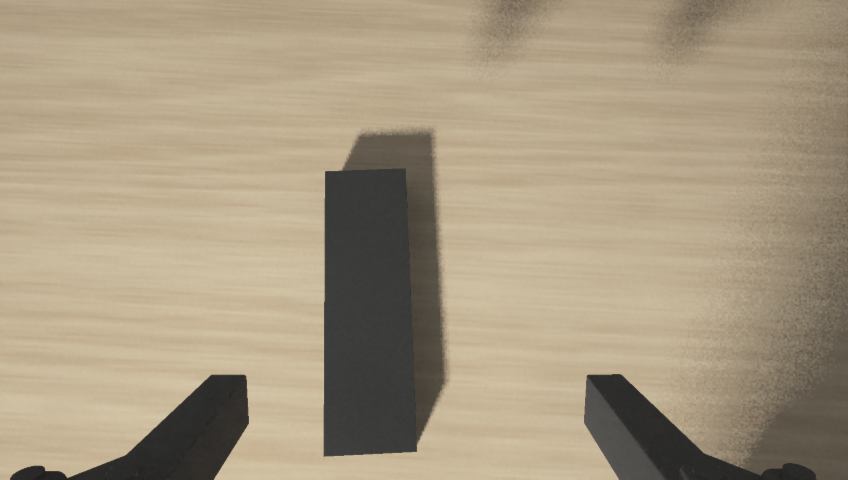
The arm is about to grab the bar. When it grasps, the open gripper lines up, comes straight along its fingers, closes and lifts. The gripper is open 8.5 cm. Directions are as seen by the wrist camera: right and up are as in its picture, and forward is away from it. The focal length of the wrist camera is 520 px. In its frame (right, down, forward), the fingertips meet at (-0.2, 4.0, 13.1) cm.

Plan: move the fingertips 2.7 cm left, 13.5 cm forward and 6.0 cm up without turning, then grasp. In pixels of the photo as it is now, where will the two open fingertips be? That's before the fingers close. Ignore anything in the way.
(285, 201) and (451, 201)

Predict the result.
The fingers miss it, and close on air.

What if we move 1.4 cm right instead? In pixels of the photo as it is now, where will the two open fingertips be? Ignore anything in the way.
(304, 400) and (640, 399)

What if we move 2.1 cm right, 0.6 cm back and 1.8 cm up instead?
(325, 334) and (678, 334)
